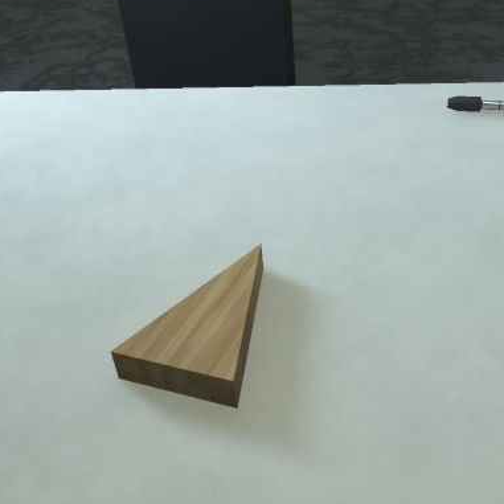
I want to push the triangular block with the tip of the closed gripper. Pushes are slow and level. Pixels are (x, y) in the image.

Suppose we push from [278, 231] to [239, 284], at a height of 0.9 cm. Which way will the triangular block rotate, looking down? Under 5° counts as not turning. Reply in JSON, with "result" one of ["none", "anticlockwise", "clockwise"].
{"result": "none"}
